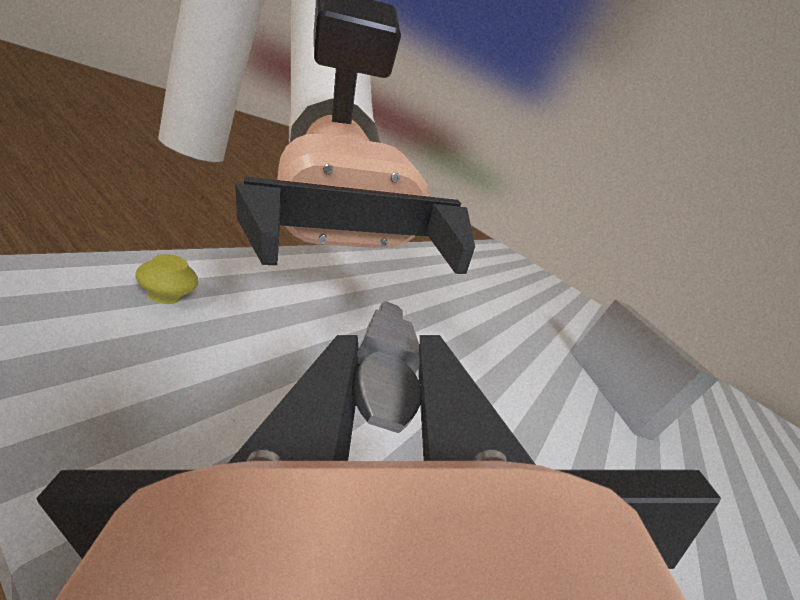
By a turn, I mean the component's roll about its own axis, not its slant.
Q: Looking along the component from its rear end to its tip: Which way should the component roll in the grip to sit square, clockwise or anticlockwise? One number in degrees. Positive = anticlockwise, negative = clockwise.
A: 25
